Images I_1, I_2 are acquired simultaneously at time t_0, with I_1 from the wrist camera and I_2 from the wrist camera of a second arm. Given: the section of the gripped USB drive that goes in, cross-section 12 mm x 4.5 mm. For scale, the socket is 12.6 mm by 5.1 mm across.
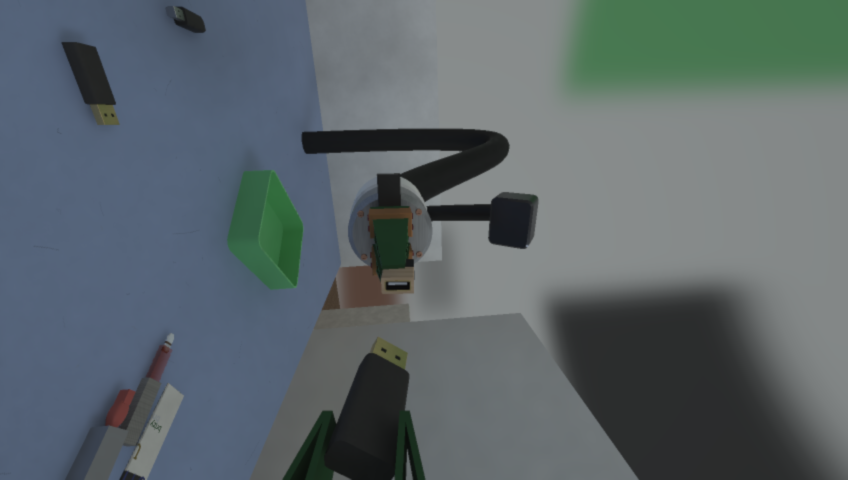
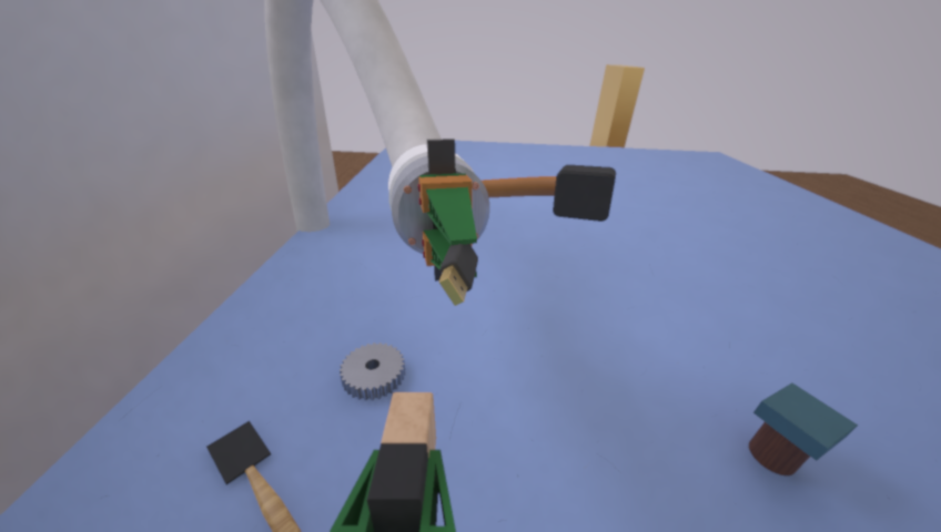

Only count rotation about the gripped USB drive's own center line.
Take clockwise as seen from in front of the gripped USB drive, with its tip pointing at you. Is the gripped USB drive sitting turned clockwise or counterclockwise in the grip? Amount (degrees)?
31° counterclockwise
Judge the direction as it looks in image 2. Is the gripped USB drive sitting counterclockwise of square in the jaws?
yes
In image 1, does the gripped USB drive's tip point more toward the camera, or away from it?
away
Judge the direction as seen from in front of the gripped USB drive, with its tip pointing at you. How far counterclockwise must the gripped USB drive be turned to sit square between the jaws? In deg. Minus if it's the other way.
-31
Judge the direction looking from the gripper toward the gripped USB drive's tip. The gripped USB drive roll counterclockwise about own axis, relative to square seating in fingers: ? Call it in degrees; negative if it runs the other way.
-31
